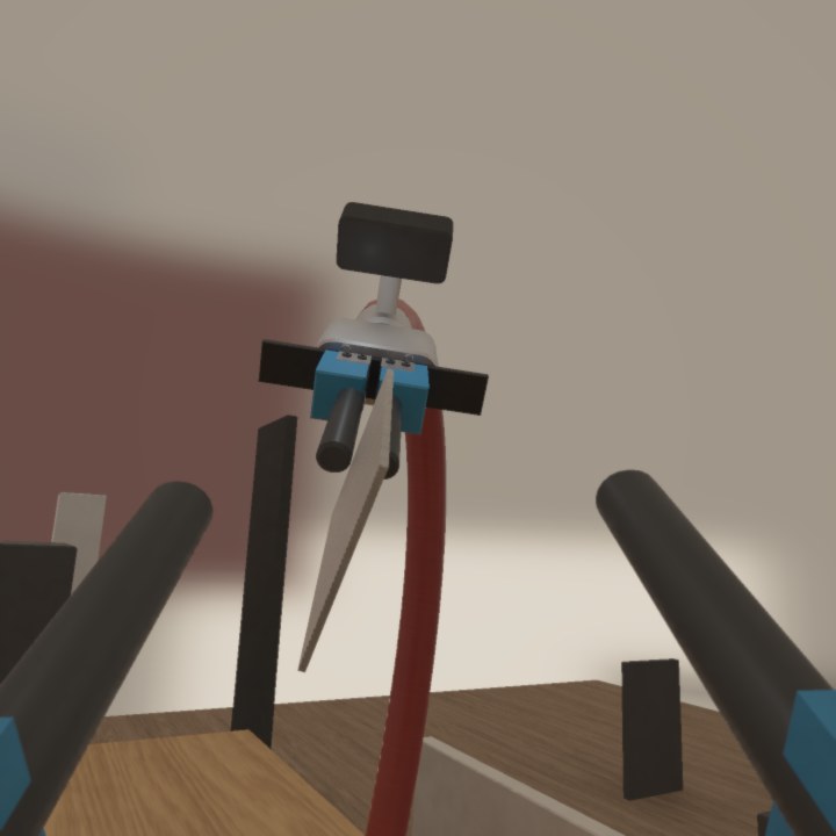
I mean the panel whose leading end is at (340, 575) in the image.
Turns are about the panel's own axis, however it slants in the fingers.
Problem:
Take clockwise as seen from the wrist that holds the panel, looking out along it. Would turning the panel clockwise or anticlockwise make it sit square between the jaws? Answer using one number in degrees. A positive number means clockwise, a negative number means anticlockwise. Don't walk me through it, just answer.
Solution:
12
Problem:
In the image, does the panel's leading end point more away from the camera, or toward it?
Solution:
Toward
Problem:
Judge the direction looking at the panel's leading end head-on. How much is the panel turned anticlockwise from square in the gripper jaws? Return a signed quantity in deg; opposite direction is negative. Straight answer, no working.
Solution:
-12
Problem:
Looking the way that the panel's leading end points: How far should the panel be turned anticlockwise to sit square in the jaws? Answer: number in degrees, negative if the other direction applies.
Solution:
-12
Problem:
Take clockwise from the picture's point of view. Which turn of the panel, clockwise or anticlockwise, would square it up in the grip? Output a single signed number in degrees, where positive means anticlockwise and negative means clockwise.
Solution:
12
